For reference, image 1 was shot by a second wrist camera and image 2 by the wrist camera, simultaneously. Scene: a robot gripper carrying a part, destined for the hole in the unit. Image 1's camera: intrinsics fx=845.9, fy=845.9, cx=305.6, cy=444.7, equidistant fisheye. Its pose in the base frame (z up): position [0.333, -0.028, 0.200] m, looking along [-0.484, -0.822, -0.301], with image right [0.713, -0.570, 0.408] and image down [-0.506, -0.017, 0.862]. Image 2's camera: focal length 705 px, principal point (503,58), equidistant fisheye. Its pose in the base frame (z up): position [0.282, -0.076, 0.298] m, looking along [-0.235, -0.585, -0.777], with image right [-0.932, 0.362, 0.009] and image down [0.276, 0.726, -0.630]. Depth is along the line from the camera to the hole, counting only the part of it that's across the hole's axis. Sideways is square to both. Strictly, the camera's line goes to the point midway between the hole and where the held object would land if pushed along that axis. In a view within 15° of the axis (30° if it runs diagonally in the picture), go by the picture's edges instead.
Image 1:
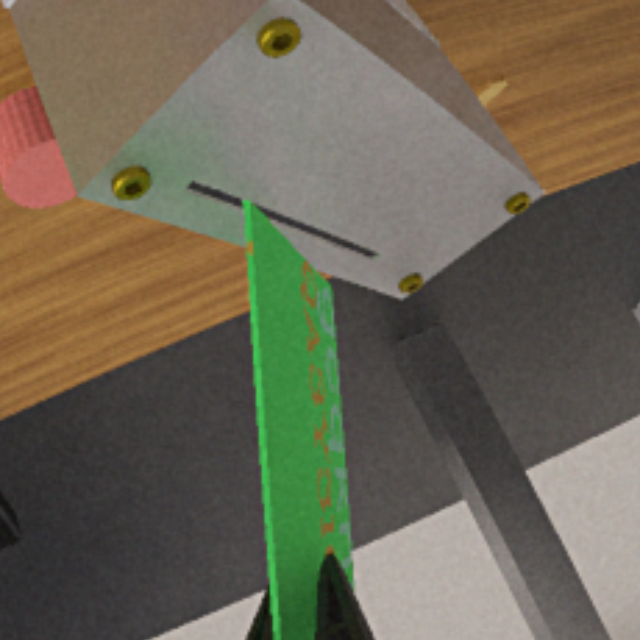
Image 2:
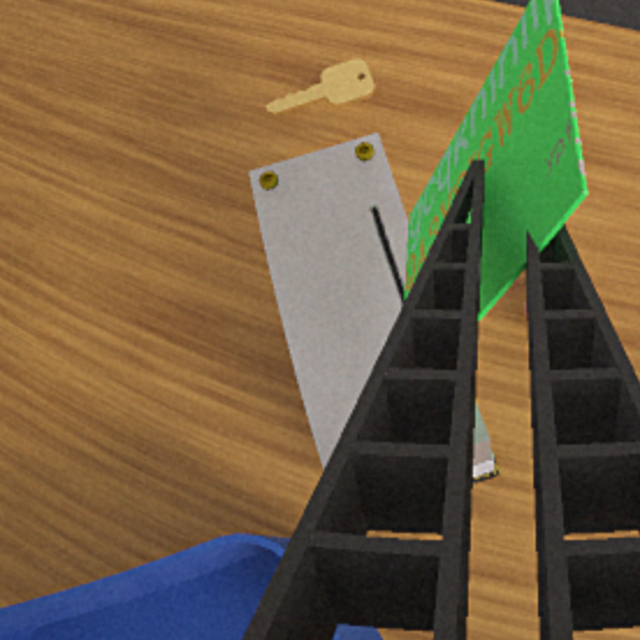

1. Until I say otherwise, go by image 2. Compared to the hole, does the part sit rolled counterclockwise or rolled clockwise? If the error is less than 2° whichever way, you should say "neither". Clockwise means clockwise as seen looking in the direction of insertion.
Clockwise

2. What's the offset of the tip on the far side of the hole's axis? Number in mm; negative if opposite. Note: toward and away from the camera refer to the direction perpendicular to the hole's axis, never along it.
-5

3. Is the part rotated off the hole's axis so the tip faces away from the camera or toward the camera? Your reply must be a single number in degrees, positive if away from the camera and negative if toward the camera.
-1

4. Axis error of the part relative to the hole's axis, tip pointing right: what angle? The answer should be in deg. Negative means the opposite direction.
-25
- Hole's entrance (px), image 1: (297,226)
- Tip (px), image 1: (295,250)
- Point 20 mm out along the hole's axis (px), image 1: (346,319)
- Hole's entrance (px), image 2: (402,294)
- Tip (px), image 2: (405,303)
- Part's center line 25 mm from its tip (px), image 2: (439,254)
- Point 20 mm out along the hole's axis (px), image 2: (392,265)
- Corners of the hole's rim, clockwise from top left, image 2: (371,210), (376,208), (439,387), (432,389)
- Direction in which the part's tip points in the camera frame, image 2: [-0.40, 0.70, 0.60]
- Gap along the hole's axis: 7 mm
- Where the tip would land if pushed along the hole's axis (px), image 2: (408,312)
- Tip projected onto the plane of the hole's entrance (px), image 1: (279,219)

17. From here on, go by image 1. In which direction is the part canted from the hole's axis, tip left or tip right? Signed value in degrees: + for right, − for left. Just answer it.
22

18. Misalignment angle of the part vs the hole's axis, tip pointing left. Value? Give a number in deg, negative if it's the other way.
-22
